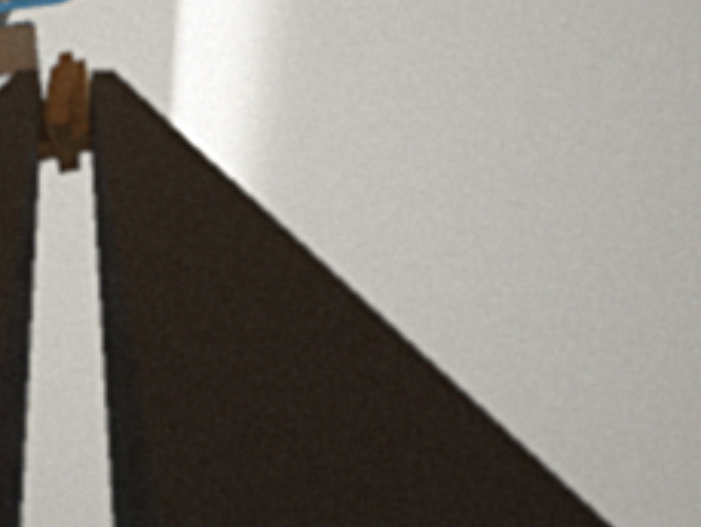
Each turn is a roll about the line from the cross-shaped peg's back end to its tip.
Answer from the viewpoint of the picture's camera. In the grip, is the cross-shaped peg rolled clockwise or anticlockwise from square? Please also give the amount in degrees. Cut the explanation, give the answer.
Anticlockwise, 13.2°
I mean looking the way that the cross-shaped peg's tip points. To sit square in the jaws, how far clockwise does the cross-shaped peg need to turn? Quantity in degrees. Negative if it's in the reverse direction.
13.2
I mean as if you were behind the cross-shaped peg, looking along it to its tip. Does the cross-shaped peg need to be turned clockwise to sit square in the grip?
Yes
